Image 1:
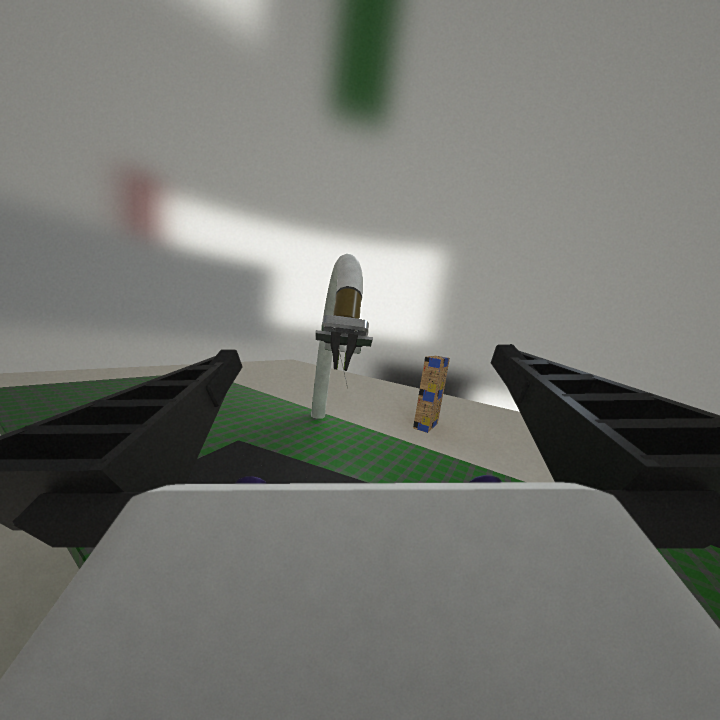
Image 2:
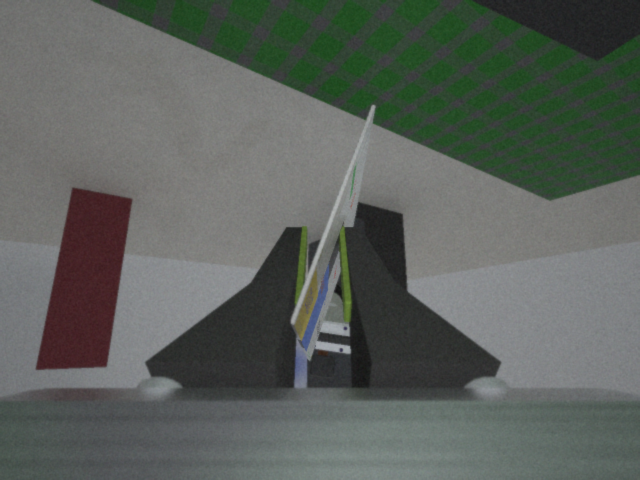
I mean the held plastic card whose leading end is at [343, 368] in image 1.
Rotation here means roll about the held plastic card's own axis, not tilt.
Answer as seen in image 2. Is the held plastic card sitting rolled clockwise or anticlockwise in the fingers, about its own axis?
Clockwise
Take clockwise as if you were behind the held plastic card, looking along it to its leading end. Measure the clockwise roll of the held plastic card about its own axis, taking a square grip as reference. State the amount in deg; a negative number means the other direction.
19.1
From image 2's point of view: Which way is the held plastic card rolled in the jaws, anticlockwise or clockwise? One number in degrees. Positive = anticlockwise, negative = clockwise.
-19.1
